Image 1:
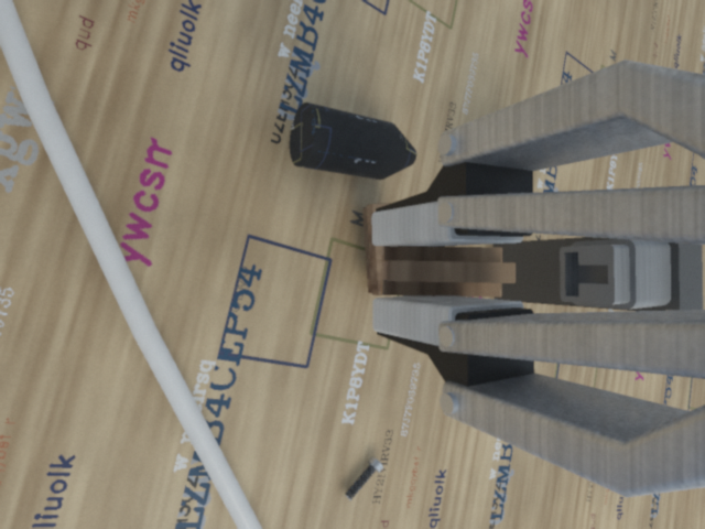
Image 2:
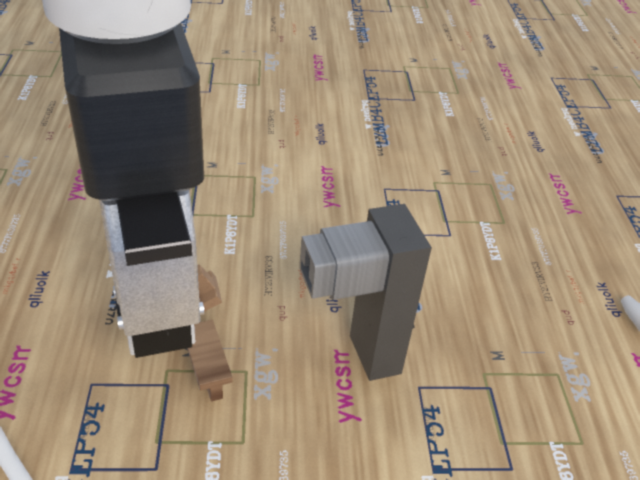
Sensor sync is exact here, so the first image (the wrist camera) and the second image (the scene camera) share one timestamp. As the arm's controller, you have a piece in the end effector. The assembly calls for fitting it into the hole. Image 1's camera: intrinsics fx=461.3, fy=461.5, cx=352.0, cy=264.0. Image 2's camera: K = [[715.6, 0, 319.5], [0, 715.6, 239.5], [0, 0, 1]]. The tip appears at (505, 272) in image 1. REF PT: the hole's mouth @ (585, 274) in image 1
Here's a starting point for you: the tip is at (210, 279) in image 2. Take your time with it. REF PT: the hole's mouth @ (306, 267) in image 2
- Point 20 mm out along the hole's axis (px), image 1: (547, 276)
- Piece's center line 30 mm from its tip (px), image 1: (403, 270)
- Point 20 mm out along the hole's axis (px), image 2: (259, 275)
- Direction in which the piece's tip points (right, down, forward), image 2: [0.88, -0.46, -0.10]
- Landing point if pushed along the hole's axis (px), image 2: (306, 263)
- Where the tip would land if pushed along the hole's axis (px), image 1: (588, 270)
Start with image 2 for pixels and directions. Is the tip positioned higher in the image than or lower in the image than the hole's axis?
Higher
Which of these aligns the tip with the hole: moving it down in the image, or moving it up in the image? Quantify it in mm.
Down, 1.8 mm
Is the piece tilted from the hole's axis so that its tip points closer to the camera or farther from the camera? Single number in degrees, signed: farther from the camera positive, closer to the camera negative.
-22
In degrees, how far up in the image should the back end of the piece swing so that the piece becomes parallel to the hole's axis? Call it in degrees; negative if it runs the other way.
18
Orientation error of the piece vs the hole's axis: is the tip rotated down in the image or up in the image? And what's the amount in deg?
Up, 18 deg
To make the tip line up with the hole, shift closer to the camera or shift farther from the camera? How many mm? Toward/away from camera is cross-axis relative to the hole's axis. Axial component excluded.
Closer, 0.3 mm
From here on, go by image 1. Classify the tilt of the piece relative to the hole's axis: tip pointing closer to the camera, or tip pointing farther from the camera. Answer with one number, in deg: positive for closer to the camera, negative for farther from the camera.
28
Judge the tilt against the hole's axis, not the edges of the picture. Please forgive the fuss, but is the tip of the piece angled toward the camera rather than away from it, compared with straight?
Yes
